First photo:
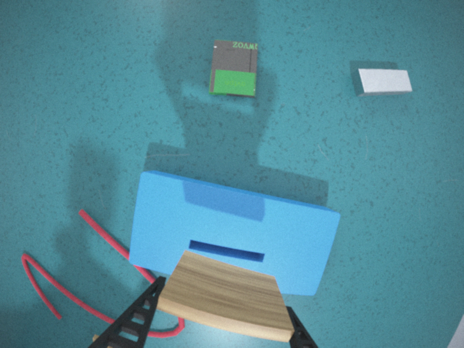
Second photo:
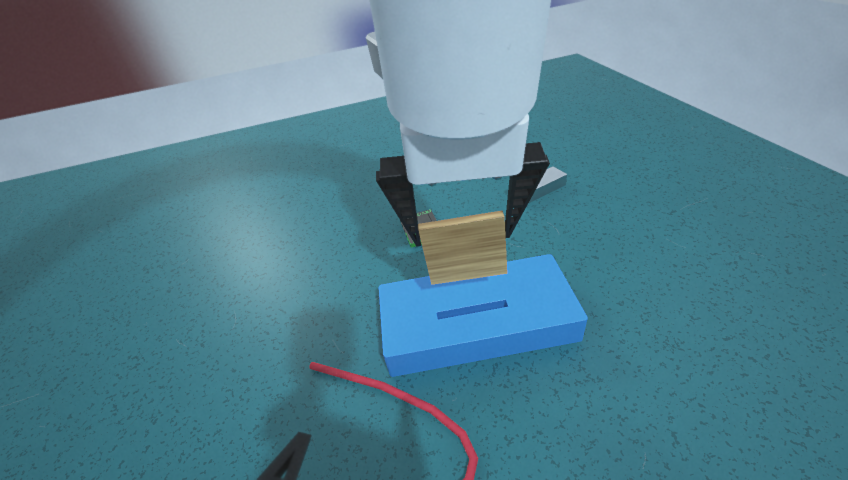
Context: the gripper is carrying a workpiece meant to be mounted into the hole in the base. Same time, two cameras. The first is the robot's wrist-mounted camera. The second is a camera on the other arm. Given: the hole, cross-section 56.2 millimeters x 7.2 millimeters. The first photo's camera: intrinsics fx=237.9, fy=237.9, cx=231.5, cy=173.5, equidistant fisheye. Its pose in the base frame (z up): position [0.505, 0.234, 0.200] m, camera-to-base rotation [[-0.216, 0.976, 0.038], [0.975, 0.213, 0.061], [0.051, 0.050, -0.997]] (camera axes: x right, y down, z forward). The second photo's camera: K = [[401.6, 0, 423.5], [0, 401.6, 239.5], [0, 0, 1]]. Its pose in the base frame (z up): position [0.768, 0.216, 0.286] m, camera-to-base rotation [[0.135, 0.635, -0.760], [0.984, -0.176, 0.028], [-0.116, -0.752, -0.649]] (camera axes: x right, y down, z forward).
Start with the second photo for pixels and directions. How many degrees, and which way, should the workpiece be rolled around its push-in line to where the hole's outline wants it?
6° counterclockwise.
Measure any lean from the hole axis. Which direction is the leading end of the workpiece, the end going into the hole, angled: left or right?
right
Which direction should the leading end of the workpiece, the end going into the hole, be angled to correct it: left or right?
left
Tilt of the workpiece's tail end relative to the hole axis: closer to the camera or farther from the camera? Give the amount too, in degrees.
Closer, 1°
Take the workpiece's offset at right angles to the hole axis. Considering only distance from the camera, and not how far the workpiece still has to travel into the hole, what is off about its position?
It is too far from the camera
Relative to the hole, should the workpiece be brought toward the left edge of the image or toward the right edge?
It should be brought toward the right edge.
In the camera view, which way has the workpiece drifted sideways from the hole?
To the left
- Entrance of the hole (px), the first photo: (227, 251)
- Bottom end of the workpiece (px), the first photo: (228, 268)
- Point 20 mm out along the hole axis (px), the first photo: (228, 262)
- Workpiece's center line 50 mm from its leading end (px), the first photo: (226, 319)
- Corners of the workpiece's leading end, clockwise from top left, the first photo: (185, 249), (274, 276), (270, 285), (182, 259)
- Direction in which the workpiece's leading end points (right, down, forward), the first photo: [0.00, -0.04, 1.00]
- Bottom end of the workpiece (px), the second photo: (468, 276)
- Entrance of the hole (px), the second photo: (472, 309)
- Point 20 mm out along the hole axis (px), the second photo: (471, 292)
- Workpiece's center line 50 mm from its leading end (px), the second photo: (461, 224)
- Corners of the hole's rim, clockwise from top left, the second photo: (436, 312), (505, 299), (508, 306), (437, 319)
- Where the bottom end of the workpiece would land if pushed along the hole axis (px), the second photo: (470, 306)
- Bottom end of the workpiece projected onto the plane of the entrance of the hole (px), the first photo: (226, 248)
